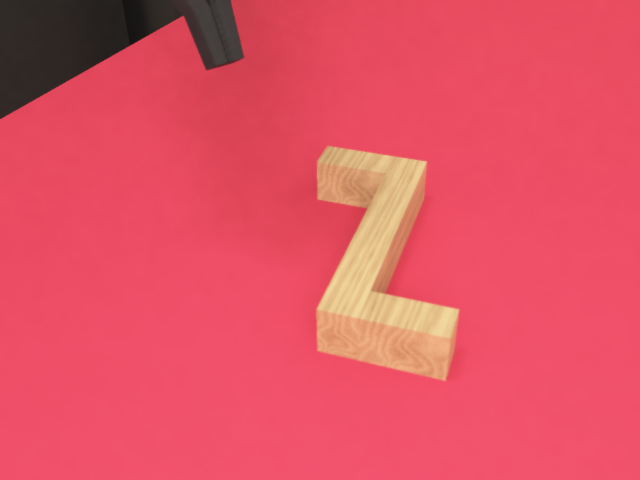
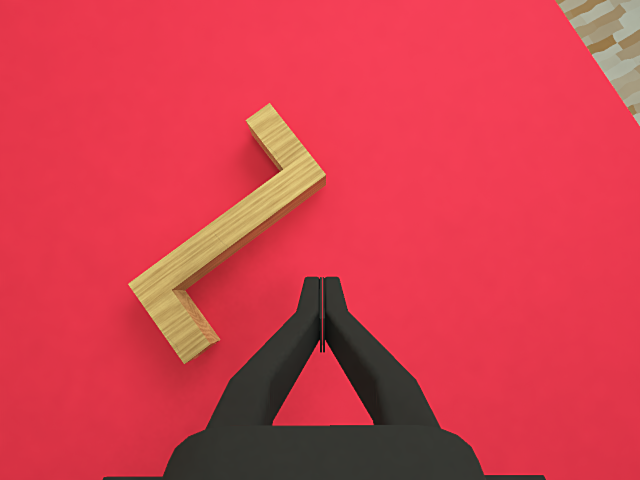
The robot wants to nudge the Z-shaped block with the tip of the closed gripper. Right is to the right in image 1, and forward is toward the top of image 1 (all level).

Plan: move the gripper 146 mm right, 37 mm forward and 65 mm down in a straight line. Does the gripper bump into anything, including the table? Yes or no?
No
